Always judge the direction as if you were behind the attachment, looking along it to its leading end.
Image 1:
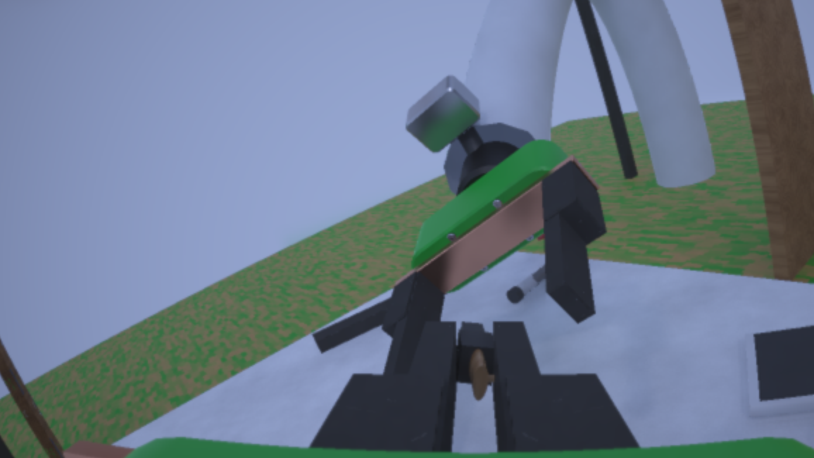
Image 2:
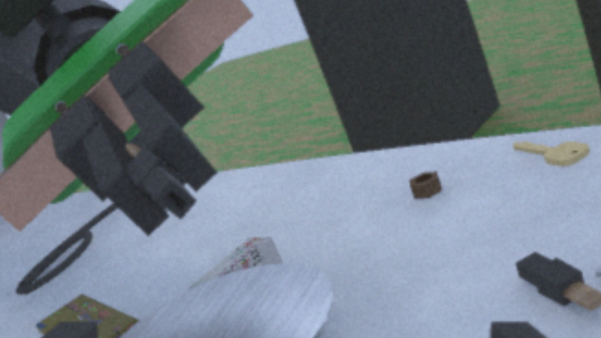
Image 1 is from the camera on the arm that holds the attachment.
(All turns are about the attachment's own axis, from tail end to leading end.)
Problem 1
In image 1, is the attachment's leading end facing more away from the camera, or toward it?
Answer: away
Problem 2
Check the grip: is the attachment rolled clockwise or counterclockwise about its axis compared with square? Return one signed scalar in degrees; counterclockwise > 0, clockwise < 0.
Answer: -7
